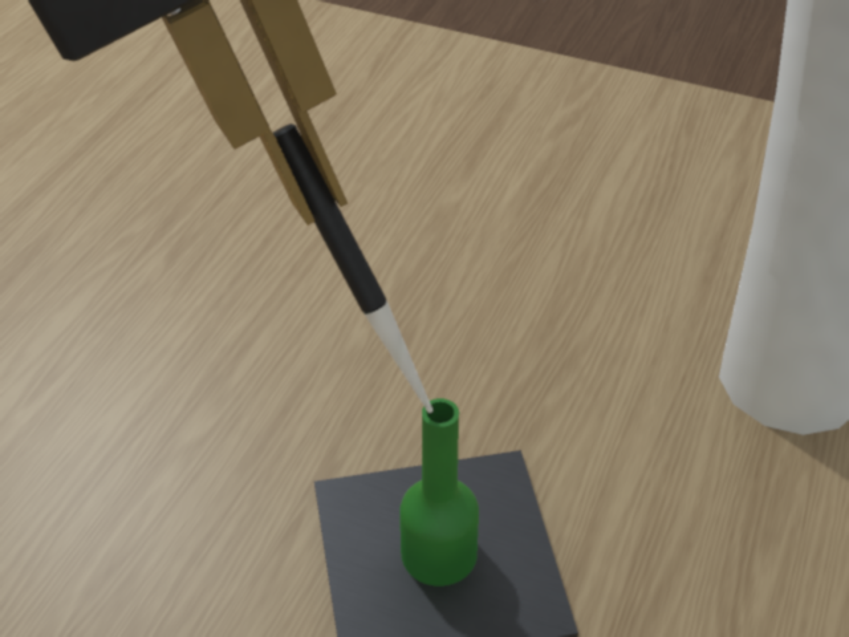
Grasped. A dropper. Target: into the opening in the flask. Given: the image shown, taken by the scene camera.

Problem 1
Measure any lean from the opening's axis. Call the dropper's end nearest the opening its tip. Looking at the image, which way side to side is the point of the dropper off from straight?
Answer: Right
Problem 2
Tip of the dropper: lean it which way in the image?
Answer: Left
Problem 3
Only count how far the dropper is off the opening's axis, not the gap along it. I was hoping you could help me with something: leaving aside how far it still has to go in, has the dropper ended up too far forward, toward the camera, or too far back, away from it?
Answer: forward
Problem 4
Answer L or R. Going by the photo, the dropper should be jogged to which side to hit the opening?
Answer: R
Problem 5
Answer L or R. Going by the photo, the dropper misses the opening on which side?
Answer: L
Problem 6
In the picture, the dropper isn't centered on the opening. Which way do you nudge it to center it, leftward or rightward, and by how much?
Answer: Rightward, 3.8 mm
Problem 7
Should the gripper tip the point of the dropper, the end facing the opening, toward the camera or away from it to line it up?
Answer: Away from it
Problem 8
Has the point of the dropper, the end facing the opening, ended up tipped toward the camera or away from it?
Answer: Toward the camera
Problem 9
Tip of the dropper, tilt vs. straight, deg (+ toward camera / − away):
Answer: 24.1°
